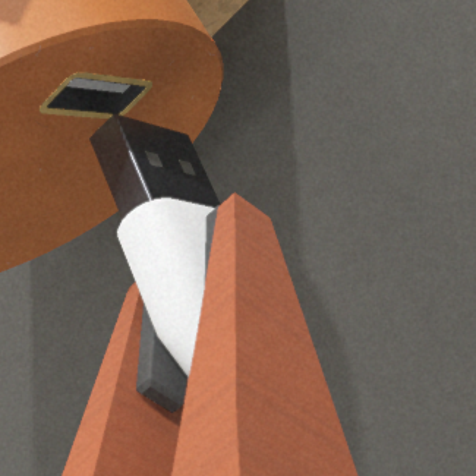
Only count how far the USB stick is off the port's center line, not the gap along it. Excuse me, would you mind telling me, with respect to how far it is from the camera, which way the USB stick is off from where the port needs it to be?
Too far from the camera

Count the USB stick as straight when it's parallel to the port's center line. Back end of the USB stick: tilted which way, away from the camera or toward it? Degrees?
Toward the camera, 9°

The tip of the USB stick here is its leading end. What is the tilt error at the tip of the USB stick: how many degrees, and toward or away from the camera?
9° away from the camera

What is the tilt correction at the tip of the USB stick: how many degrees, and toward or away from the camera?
9° toward the camera

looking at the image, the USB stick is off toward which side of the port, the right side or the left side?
the right side

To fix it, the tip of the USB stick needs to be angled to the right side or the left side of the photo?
It needs to be angled to the left side.
